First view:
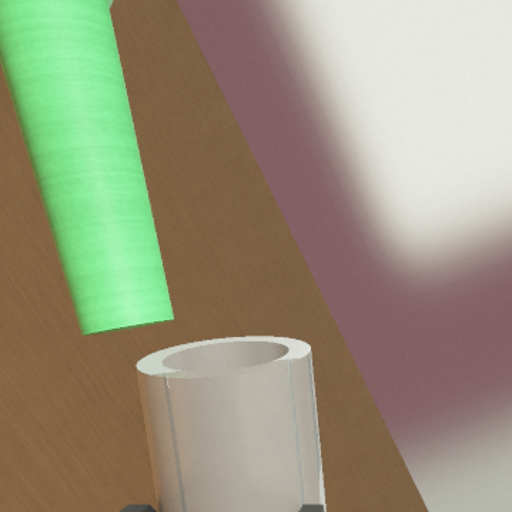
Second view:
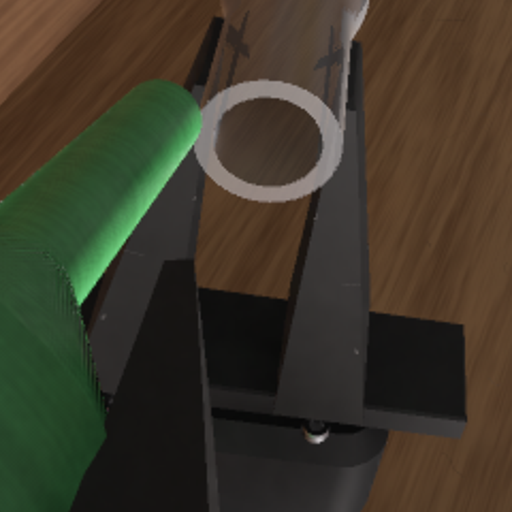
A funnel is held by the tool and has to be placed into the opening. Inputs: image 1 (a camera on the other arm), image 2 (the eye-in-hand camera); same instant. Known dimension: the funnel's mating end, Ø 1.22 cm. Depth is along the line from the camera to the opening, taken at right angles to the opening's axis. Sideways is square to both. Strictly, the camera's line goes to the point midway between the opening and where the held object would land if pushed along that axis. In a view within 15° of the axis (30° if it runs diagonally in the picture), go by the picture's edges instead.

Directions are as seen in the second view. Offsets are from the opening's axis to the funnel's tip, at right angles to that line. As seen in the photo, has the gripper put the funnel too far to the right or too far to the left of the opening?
It has put it too far to the left.

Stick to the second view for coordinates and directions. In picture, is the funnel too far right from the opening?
No

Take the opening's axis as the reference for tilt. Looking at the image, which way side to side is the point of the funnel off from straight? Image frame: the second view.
Right

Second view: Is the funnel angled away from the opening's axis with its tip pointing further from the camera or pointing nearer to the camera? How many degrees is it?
Further, 8.3 degrees

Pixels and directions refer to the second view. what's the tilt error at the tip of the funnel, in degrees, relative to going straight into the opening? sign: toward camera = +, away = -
-8.3°

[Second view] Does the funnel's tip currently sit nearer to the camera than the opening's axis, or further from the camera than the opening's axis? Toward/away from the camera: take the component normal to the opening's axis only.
Nearer

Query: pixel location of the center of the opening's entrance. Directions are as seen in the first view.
(227, 355)

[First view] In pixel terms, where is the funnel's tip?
(129, 327)

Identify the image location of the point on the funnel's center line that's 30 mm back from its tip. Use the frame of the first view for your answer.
(66, 77)

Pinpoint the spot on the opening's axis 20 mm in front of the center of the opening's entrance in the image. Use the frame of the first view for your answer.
(206, 182)

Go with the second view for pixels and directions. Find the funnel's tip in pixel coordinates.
(162, 117)

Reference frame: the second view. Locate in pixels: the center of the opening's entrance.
(268, 143)

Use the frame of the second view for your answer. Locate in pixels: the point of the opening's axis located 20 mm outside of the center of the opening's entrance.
(249, 250)

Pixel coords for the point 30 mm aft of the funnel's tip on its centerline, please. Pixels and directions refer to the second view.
(49, 241)

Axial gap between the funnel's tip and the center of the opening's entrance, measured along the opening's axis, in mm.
2.6 mm

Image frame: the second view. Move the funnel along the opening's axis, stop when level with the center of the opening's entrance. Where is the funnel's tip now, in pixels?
(166, 105)

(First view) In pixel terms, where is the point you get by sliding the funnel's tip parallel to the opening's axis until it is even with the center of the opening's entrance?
(132, 348)
